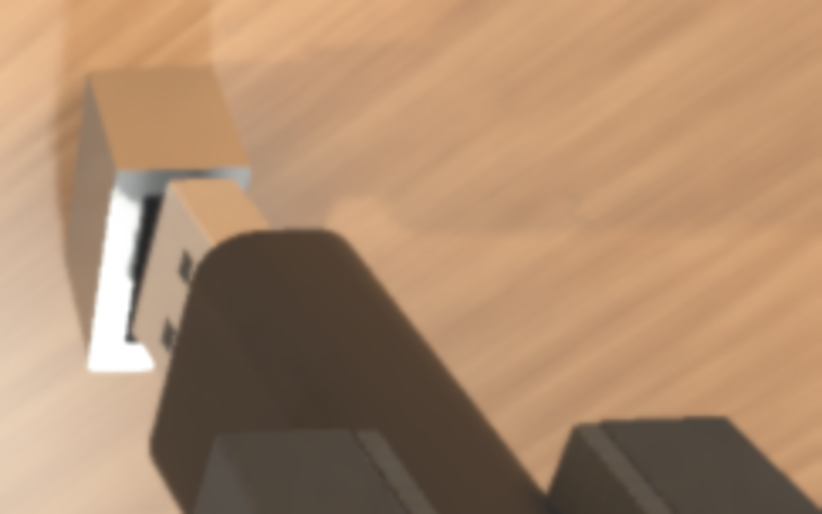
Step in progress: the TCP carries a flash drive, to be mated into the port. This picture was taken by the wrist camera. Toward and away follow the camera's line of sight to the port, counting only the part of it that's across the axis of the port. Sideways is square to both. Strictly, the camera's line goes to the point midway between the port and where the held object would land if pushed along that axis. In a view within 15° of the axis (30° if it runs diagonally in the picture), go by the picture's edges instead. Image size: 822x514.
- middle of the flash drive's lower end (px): (181, 256)
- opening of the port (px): (168, 271)
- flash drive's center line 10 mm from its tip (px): (234, 335)
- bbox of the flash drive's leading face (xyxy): [129, 176, 235, 332]
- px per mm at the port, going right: 15.7
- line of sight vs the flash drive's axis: 38 deg
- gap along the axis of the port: 2.6 mm
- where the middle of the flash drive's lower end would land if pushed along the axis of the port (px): (175, 236)
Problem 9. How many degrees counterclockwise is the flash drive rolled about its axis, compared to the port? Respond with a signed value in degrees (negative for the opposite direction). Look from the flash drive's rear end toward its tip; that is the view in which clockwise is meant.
-5
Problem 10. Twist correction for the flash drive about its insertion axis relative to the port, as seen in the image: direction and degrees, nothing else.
counterclockwise 5°
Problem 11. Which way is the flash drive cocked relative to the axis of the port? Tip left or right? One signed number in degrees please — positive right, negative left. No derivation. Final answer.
-9
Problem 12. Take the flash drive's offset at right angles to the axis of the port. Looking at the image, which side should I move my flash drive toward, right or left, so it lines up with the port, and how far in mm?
Left, 1.1 mm
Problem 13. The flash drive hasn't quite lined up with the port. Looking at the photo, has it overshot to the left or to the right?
It has overshot to the right.
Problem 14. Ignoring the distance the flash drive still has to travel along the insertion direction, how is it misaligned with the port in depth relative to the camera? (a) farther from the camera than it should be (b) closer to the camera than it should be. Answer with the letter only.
b
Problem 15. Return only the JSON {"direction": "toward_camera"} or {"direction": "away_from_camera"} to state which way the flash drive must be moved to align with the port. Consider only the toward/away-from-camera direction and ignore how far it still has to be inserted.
{"direction": "away_from_camera"}
